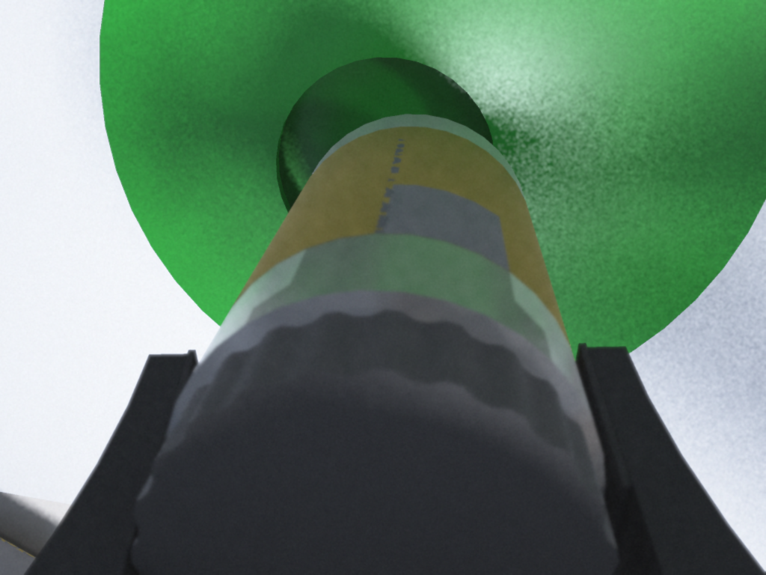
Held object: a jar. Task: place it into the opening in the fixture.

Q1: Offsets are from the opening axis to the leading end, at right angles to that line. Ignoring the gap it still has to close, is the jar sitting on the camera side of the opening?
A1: No

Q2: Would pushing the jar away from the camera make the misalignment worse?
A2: Yes

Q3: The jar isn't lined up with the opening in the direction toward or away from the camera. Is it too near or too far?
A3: Too far

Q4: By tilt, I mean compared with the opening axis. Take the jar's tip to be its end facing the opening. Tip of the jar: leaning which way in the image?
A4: Right

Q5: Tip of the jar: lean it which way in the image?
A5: Left

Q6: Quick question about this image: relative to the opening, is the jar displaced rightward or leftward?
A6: It's displaced rightward.

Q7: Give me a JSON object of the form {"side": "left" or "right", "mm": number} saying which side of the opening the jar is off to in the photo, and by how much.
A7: {"side": "right", "mm": 7.0}

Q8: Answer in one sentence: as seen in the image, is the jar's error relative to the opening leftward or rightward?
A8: Its error is rightward.
